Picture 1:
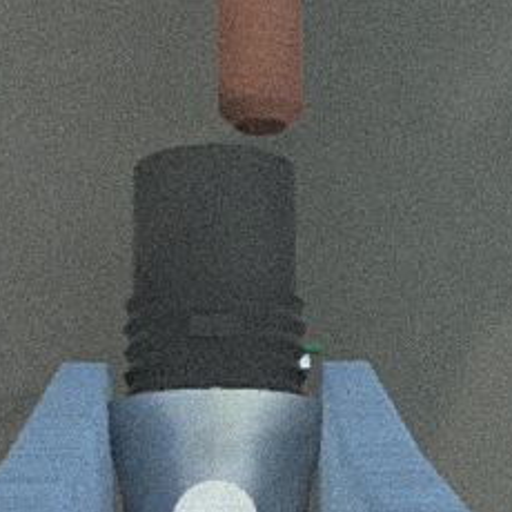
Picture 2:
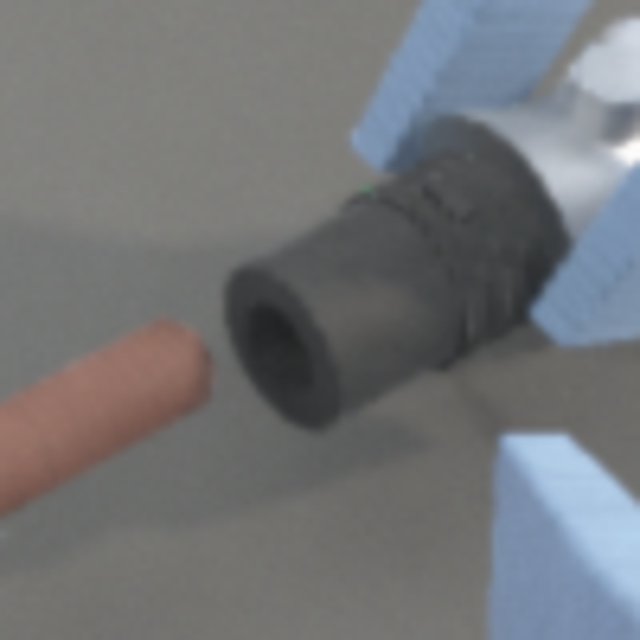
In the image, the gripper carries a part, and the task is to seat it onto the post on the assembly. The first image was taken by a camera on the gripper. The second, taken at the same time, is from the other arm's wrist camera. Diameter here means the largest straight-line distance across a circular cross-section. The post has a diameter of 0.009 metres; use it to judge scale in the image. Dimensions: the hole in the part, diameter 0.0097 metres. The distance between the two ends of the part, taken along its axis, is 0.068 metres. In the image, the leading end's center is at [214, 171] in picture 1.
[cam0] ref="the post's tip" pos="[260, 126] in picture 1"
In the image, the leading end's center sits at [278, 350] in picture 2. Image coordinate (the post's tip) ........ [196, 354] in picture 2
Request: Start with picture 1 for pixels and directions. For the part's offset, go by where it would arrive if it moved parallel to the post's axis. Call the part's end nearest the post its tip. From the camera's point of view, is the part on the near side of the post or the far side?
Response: The near side.
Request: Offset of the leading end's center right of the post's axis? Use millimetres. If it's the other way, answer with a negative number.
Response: -4.8
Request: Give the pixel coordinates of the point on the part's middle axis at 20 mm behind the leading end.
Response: [215, 362]
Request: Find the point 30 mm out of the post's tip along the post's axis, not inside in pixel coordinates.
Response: [264, 410]
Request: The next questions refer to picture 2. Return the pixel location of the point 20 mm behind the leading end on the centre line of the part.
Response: [444, 258]
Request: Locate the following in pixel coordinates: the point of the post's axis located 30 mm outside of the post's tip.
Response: [442, 221]
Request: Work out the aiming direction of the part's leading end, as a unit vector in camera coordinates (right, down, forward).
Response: [-0.81, 0.45, -0.37]
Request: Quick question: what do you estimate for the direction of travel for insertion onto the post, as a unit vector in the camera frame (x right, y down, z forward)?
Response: [-0.81, 0.44, -0.38]
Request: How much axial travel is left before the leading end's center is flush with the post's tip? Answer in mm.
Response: 5.5 mm
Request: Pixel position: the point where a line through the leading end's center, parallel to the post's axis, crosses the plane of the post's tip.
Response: [231, 376]
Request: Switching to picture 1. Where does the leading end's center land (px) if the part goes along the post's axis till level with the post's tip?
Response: [214, 120]
